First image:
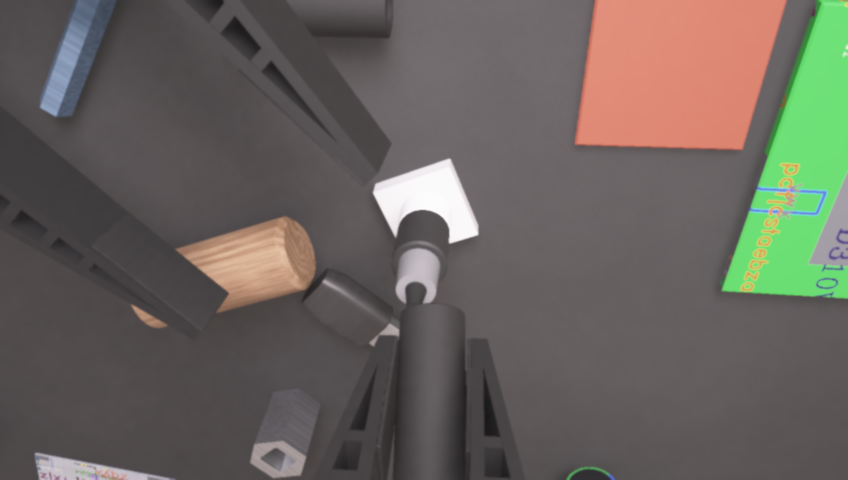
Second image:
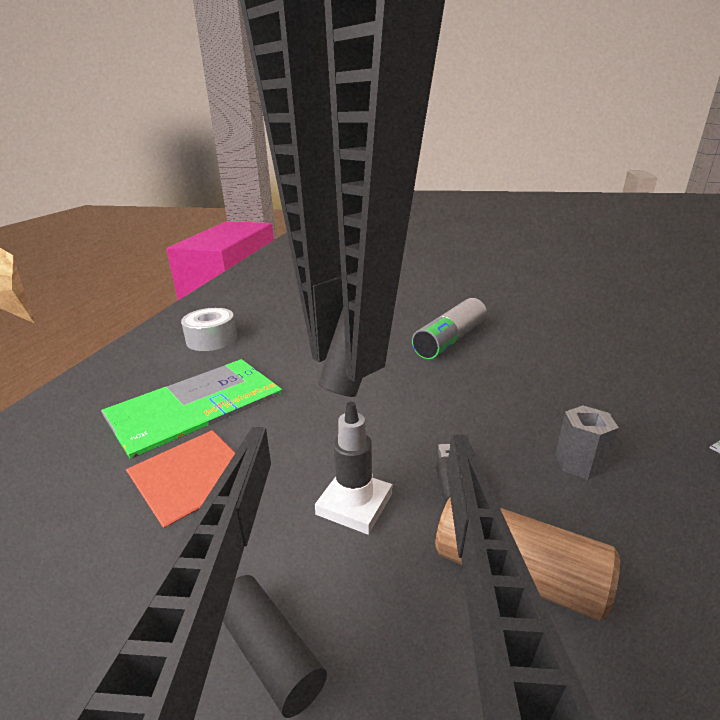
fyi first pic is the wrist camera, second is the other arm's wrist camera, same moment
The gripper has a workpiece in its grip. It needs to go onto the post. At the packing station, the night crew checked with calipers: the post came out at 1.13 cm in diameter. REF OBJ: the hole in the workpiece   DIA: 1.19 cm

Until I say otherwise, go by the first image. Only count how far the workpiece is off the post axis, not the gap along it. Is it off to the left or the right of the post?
right
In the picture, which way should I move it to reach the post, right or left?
left
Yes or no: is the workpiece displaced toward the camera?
Yes
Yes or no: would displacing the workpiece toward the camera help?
No
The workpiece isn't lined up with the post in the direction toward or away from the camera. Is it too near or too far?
Too near
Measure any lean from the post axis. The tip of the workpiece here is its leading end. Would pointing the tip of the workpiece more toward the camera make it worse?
Yes
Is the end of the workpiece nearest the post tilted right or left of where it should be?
left
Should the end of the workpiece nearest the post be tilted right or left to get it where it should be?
right
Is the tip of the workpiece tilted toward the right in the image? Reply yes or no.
no
